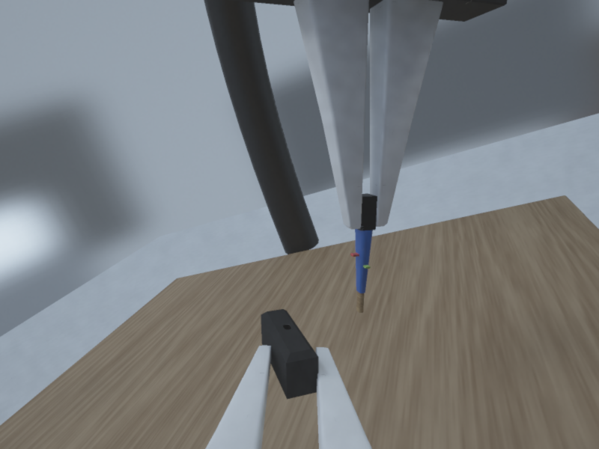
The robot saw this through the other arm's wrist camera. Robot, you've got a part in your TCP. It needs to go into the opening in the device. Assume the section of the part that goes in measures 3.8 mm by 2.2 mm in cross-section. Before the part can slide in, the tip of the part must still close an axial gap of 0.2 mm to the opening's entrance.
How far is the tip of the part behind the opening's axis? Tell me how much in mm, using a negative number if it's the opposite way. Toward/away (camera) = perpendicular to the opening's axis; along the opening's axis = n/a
15
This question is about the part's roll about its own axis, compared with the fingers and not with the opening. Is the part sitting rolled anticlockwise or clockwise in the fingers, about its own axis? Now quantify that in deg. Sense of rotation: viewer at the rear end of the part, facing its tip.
Can't tell exactly from this view: somewhere between 34° clockwise and 15° anticlockwise. A closer look or another angle would help.
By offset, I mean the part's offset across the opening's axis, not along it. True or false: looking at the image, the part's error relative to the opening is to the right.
True
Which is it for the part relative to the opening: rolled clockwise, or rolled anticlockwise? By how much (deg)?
Can't tell exactly from this view: somewhere between 39° clockwise and 10° anticlockwise. A closer look or another angle would help.
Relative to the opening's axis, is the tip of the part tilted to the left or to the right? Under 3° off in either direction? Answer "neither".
neither
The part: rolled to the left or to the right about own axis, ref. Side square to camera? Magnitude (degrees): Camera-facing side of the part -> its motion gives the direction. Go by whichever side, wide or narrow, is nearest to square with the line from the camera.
Unclear from this view: probably between 19° right and 68° right. I'd look again from closer, or from another side.
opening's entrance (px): [287, 326]
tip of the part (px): [359, 311]
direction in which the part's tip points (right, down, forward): [-0.01, 0.98, 0.21]
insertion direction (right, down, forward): [0.01, 0.98, 0.22]
